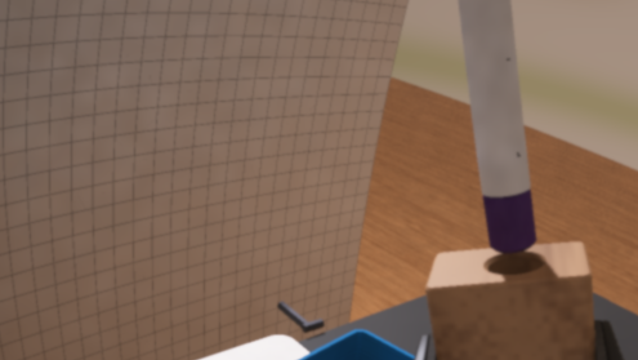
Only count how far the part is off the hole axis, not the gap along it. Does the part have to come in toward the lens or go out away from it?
in
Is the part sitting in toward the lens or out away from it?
out
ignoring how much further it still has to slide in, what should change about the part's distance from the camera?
make it closer
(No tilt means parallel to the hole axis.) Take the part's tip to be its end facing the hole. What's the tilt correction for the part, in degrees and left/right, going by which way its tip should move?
2° left
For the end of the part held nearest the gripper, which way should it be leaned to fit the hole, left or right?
right
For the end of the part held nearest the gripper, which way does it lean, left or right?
left
